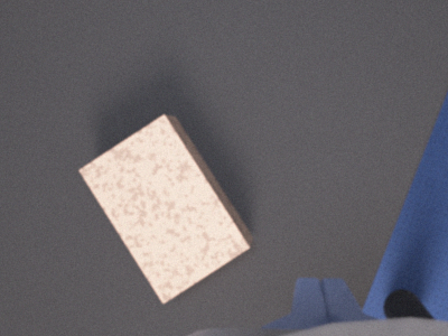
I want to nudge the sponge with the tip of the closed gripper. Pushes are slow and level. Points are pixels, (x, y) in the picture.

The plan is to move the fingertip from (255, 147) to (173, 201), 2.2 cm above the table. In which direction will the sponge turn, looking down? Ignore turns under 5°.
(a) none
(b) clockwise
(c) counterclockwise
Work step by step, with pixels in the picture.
In the picture, it goes mostly left.
The center of mass is at (169, 205).
The push's line passes through the center of mass.
Pushing left, through the center of mass, slides it with almost no turn.
Answer: a
